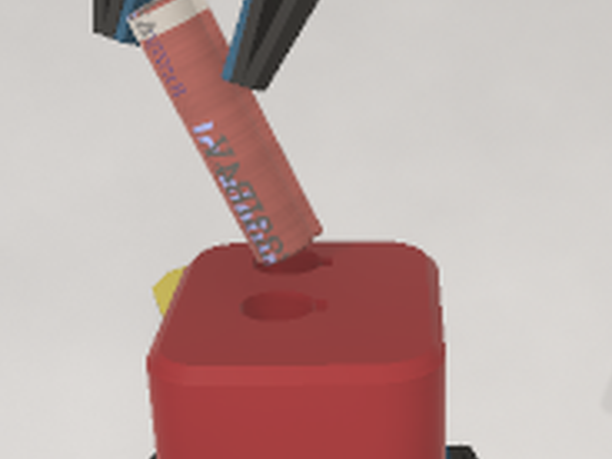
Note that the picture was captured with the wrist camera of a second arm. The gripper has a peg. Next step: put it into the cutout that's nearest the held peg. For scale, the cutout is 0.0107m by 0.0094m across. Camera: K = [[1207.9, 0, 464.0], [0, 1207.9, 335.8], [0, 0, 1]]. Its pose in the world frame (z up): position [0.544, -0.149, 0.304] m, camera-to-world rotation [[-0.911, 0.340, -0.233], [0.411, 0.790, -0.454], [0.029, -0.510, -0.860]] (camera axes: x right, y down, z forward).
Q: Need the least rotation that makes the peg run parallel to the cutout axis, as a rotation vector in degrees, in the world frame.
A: [-7, -18, -13]

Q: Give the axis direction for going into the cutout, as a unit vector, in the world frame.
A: [0.22, 0.52, -0.83]

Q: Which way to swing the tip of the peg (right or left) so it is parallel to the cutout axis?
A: Left

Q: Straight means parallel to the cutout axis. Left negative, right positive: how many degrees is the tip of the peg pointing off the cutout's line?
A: 24°

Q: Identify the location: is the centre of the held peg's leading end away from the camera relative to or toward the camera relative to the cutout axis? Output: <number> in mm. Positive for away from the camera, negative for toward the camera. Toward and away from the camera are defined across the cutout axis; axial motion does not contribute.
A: 0.2

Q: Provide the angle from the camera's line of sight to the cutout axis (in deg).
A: 69°

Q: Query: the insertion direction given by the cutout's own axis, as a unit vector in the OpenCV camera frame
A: [-0.01, 0.91, 0.42]

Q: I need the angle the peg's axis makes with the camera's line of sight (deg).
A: 73°

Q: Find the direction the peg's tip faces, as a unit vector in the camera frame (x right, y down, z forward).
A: [0.39, 0.83, 0.40]

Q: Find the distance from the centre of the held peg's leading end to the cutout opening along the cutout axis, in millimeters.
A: 1.6 mm

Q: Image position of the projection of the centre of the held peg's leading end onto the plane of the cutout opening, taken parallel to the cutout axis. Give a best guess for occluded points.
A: [287, 261]

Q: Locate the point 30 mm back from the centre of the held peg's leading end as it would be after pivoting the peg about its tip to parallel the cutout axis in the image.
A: [274, 20]
